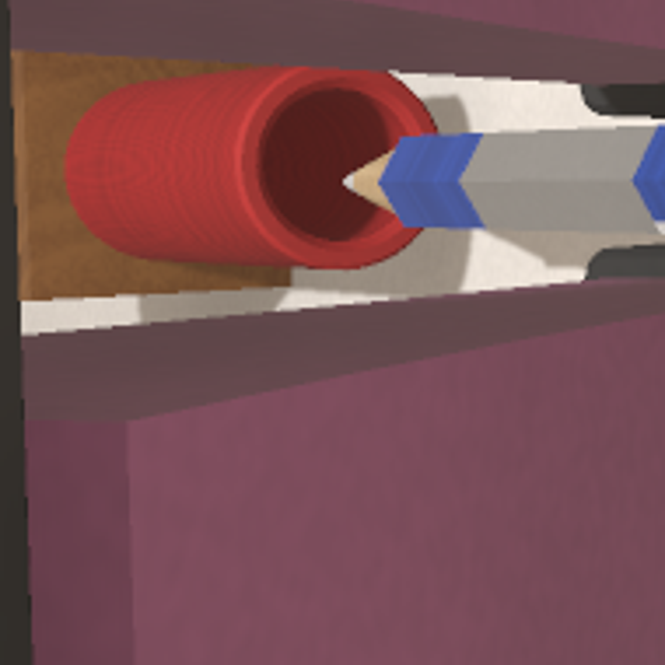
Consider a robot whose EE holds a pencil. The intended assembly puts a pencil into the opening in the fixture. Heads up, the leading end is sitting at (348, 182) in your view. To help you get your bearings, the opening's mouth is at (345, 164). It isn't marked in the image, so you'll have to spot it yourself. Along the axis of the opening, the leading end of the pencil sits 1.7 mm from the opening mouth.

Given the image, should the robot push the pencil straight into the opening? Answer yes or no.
Yes. It's lined up and straight, so slide it straight in.
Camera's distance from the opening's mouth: 16.1 cm
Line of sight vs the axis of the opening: 24°
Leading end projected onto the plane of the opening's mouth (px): (338, 182)
